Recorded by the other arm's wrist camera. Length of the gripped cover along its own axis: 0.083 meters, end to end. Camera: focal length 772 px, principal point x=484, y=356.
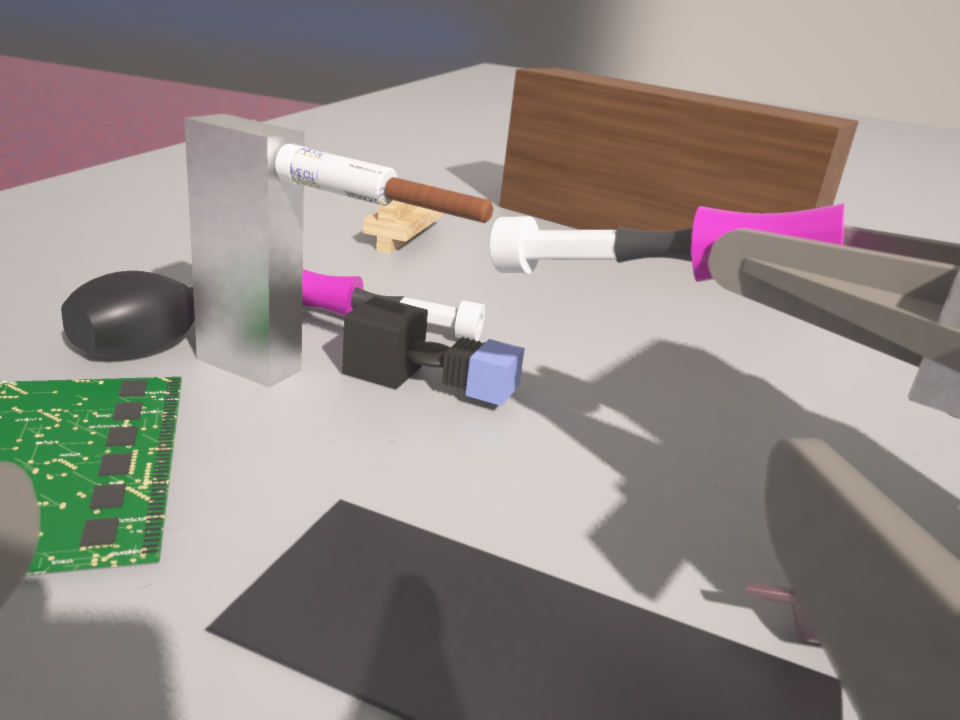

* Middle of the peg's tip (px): x=489, y=212
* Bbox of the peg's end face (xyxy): [485, 204, 493, 220]
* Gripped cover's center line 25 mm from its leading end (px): x=590, y=244
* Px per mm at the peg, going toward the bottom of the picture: 3.8
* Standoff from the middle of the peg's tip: 0.0044 m
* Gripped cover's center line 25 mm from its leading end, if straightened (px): x=588, y=268
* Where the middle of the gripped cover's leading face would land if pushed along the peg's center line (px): x=486, y=241
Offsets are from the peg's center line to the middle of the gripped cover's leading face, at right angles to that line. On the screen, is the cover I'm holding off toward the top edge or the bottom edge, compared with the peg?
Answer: bottom
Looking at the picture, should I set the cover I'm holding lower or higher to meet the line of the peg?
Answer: higher
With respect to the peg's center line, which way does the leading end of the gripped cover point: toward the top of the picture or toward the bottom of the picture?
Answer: Down
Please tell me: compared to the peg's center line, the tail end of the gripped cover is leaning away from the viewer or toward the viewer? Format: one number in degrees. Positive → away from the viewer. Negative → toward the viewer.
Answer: -2
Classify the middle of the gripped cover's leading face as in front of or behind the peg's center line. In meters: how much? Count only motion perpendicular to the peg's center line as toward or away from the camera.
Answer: 0.0027 m behind
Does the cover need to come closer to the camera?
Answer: Yes.
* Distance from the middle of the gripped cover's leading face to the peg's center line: 0.0081 m
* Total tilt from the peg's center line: 14°
